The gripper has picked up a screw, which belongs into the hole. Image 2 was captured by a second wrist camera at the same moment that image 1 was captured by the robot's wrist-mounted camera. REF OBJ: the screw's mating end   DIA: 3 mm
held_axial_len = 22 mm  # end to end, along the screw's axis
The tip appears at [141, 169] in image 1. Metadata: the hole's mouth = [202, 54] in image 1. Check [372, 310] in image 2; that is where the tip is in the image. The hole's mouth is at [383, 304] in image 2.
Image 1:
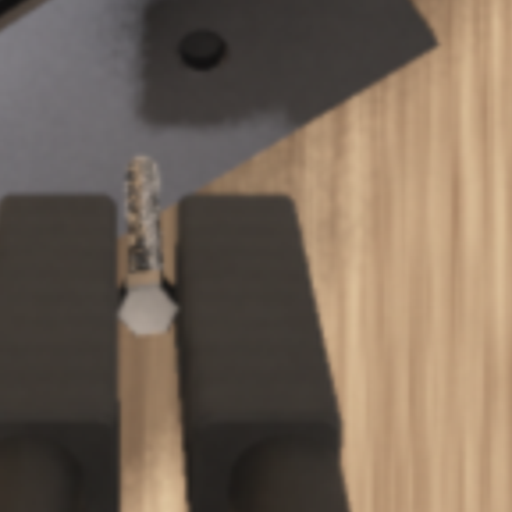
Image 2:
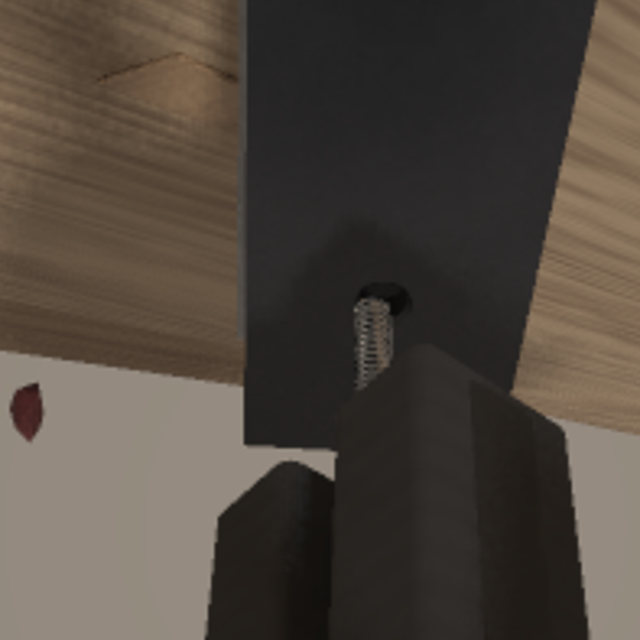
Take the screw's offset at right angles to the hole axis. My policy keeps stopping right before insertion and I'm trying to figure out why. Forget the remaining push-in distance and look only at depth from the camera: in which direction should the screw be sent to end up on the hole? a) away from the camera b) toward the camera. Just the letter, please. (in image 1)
b

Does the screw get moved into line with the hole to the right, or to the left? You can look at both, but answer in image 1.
right

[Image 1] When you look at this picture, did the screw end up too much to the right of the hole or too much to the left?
left
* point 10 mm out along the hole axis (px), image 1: [208, 103]
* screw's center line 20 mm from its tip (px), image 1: [146, 294]
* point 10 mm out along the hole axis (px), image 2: [383, 381]
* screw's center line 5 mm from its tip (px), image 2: [372, 353]
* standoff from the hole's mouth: 1.1 cm
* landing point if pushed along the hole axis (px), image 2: [372, 225]
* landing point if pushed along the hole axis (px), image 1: [138, 111]
